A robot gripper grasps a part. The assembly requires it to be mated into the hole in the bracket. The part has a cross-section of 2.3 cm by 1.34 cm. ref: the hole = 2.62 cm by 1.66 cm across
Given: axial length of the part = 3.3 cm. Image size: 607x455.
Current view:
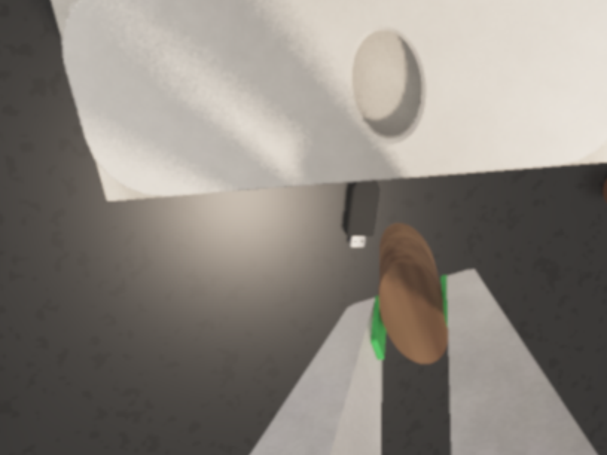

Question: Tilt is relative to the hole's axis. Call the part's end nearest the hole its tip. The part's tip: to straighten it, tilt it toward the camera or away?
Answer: Toward, by 10.0°.
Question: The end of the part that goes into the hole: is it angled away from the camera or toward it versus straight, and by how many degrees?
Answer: Away from the camera, 10.0°
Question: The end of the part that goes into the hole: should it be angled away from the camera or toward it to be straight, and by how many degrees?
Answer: Toward the camera, 10.0°
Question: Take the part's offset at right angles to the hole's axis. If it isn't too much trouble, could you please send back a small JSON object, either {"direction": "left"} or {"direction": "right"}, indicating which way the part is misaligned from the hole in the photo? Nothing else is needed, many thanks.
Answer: {"direction": "right"}
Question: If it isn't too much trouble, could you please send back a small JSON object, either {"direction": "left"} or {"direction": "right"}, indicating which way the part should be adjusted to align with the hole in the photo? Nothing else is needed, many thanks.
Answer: {"direction": "left"}
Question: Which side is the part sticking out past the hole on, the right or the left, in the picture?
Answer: right
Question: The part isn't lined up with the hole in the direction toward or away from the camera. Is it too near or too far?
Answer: Too far
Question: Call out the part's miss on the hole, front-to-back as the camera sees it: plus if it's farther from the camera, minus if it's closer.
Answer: +44.4 mm
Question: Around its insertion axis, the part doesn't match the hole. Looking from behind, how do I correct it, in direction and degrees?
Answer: Clockwise by 13.6°
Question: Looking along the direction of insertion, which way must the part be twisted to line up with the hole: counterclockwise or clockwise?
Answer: clockwise
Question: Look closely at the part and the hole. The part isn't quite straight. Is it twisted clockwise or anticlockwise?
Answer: anticlockwise
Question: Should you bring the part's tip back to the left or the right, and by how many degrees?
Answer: The right, 1.9°
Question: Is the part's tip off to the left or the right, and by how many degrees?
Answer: The left, 1.9°
